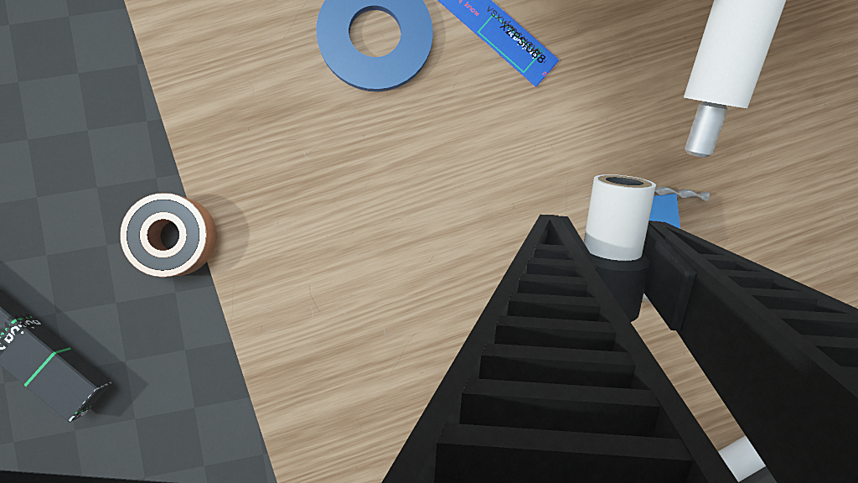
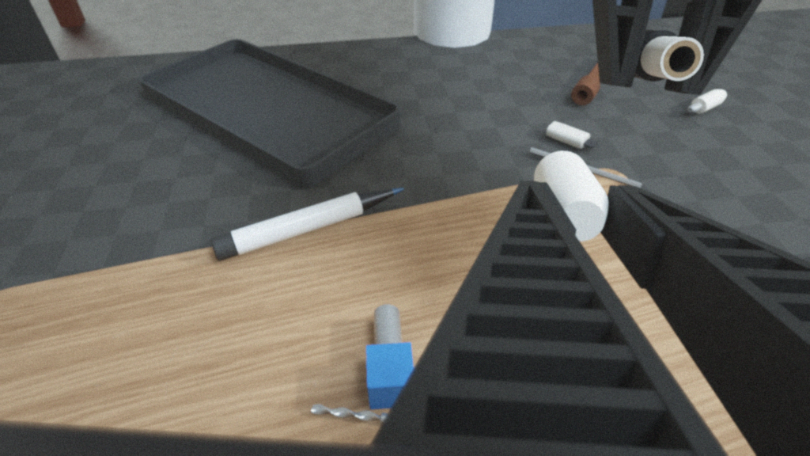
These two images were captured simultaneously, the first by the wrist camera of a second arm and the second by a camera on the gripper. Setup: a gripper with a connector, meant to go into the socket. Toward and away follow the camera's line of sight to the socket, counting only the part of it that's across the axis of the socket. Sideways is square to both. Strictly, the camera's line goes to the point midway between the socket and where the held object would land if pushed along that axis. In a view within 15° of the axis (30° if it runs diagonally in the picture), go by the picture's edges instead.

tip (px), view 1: (697, 155)
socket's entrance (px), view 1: (624, 181)
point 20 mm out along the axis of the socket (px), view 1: (648, 51)
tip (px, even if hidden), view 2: (555, 164)
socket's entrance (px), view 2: (681, 59)
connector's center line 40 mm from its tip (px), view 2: (581, 219)
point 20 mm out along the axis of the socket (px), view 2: (729, 65)
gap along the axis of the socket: 0.4 mm
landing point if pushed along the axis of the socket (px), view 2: (554, 164)
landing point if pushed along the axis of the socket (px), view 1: (696, 157)
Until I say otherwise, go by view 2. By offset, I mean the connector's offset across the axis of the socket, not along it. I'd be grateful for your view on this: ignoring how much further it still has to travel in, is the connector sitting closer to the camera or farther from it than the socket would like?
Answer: closer
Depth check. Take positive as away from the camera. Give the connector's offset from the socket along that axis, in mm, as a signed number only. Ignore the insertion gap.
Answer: -13.9
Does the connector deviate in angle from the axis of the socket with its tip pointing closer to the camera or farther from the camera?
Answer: farther
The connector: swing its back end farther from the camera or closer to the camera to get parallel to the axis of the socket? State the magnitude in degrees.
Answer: farther, 5.8°
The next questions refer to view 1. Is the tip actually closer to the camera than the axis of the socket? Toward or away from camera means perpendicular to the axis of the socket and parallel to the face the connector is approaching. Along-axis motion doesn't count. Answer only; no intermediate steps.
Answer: no
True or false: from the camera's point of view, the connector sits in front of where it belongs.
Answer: False
